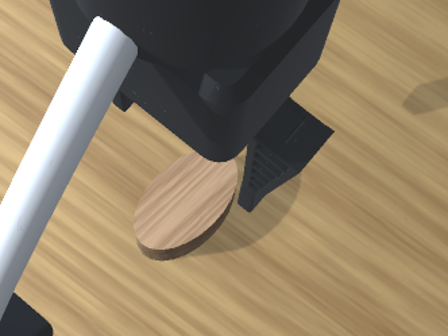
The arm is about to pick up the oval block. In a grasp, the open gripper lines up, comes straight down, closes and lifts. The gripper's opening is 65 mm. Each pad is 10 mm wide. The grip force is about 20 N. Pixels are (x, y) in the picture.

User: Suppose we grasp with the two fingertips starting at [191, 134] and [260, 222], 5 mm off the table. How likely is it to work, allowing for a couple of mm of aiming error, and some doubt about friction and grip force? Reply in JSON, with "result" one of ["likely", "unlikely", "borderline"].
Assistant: {"result": "borderline"}
